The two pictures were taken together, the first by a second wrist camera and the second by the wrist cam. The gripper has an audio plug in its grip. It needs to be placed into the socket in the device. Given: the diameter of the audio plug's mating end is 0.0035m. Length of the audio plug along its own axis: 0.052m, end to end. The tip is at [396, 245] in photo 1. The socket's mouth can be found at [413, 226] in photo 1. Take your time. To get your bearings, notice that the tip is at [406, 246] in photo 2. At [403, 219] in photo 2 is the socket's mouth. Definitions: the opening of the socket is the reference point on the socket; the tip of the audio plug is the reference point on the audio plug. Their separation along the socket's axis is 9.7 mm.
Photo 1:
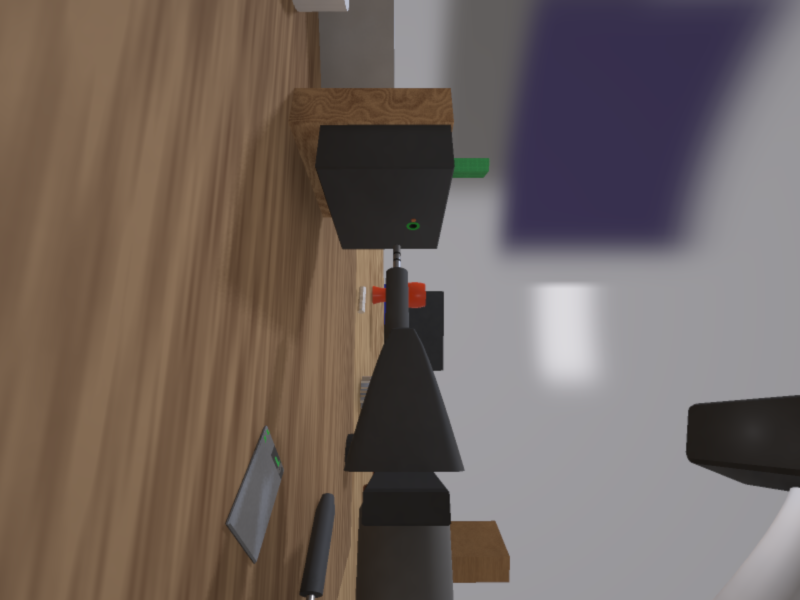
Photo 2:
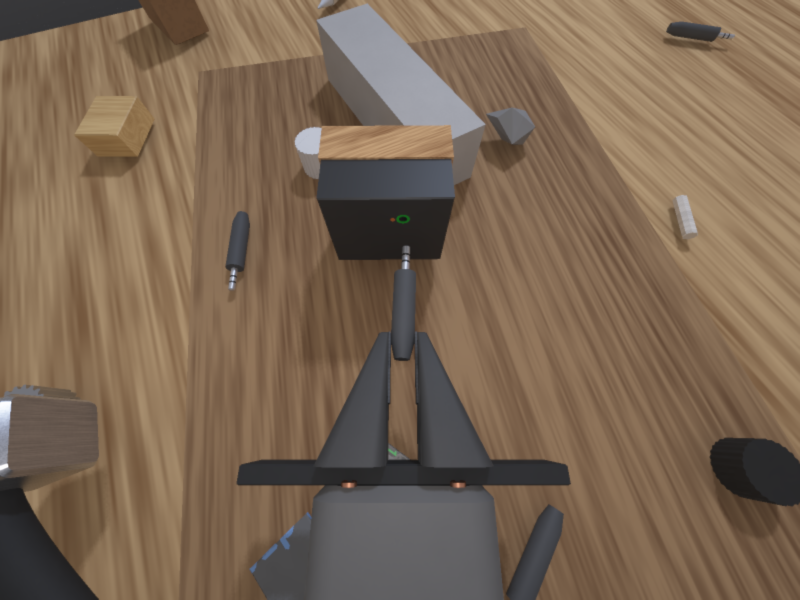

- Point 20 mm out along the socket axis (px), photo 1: [414, 264]
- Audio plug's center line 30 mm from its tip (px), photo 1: [396, 306]
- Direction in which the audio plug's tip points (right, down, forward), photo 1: [-0.01, -0.91, 0.42]
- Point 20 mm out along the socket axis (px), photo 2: [403, 257]
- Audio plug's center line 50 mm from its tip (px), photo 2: [402, 354]
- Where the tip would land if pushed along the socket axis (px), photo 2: [405, 229]
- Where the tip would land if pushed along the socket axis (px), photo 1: [396, 227]
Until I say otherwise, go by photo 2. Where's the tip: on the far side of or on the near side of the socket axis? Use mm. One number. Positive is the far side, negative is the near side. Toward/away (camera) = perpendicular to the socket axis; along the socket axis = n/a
7.6
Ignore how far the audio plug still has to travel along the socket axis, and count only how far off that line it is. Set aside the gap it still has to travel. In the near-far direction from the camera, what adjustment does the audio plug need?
Move it nearer the camera.
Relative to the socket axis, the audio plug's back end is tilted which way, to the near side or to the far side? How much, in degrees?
0 deg
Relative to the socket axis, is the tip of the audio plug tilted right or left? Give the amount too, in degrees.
Right, 3 deg
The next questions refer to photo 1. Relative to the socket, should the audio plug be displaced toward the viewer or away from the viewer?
Toward the viewer
